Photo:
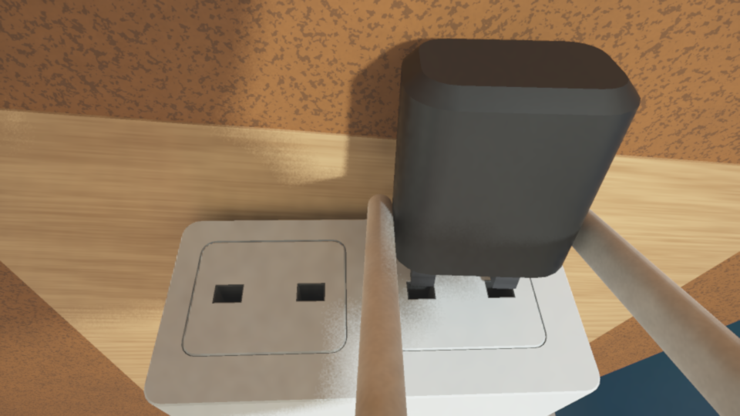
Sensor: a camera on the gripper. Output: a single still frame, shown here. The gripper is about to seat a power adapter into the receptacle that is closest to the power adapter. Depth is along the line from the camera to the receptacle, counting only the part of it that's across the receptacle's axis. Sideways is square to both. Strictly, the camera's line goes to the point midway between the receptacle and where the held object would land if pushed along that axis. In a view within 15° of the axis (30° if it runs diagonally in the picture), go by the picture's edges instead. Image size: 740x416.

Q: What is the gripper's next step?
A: Tilt the power adapter's back end 7 degrees right and 10 degrees toward the camera, pivoting on its tip. Turn it 4 degrees counterclockwise, as seen from its back end. Shift the power adapter 1 mm toward the camera. Then slide it straight in.
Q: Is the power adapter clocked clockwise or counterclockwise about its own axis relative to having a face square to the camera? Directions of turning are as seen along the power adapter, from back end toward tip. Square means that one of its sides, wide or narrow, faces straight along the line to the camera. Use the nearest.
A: counterclockwise
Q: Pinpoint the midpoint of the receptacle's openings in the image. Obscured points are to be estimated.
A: x=460, y=289
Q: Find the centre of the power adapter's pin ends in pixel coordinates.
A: x=461, y=282
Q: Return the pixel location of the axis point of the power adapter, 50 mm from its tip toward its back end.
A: x=502, y=123
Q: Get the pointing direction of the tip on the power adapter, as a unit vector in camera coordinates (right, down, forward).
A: [-0.01, 0.74, 0.67]
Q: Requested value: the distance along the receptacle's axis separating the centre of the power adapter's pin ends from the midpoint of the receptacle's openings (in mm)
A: 2 mm
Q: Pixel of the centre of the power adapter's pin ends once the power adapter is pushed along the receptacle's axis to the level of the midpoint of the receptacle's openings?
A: x=460, y=285
